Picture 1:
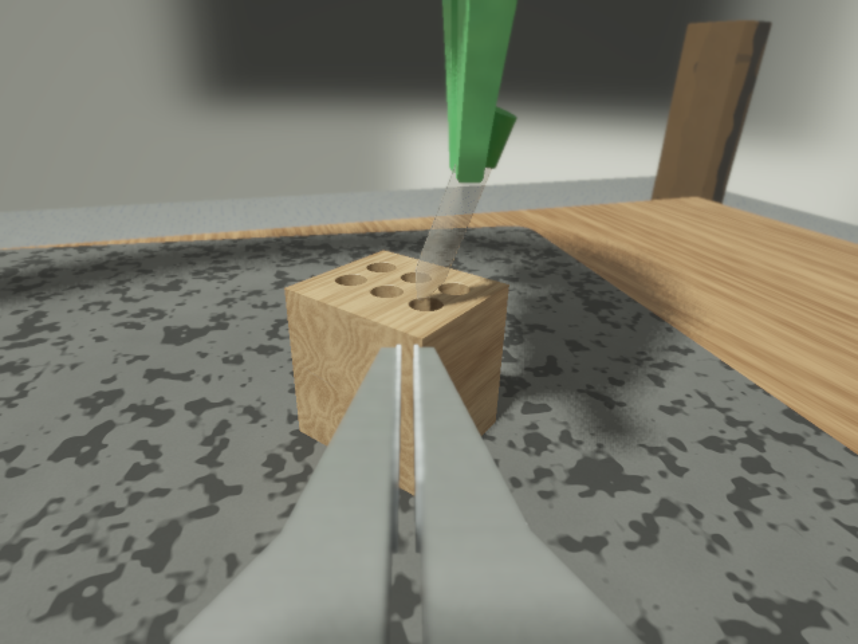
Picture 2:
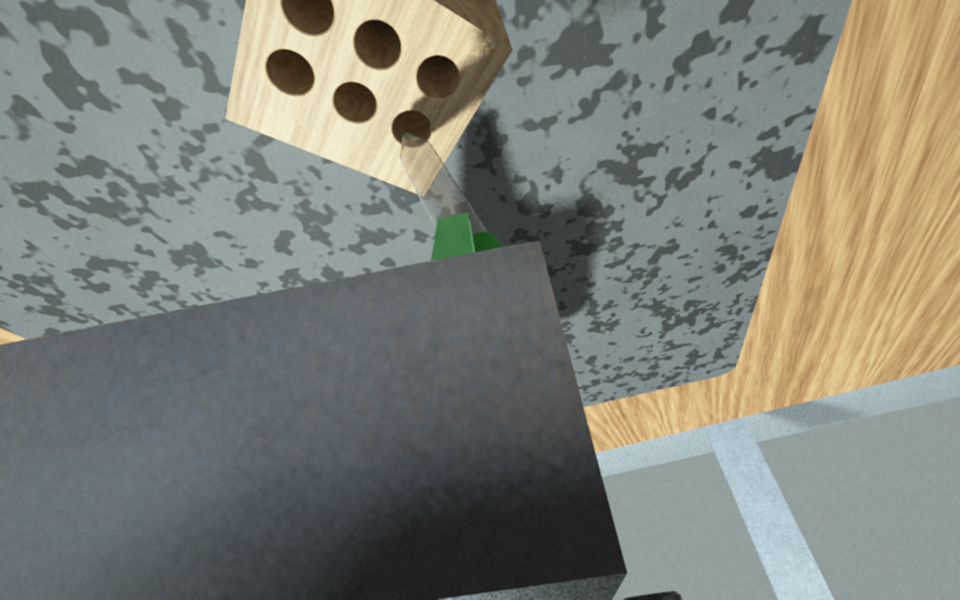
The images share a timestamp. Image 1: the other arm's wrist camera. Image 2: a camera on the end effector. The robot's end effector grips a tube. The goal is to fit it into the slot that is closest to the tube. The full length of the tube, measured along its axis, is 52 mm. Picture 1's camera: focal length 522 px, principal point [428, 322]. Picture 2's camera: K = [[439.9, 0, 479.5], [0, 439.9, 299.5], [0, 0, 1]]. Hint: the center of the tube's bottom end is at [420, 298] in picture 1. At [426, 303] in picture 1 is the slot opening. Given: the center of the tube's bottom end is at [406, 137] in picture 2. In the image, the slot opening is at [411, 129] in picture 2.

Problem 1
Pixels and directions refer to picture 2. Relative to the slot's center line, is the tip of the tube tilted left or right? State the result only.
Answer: Left
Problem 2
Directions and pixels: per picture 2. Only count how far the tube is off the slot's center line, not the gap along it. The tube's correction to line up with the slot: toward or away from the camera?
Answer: Toward
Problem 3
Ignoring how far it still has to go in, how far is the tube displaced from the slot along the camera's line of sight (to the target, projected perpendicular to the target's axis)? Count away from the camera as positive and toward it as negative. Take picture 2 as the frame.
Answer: +1.0 mm
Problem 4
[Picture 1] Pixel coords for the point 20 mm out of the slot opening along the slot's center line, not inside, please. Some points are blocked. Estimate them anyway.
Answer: [427, 234]
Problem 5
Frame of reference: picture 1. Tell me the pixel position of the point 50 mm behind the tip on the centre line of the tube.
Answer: [492, 119]
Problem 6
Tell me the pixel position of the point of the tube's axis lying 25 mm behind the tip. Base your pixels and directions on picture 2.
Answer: [444, 202]
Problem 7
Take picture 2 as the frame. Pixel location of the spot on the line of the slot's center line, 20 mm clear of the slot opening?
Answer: [413, 179]
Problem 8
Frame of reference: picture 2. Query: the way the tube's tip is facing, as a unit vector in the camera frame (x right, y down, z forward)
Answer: [-0.42, -0.75, 0.51]
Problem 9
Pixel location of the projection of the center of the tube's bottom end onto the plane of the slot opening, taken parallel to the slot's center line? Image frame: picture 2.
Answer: [406, 133]
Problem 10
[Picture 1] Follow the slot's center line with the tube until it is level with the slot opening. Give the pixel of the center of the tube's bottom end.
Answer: [420, 304]
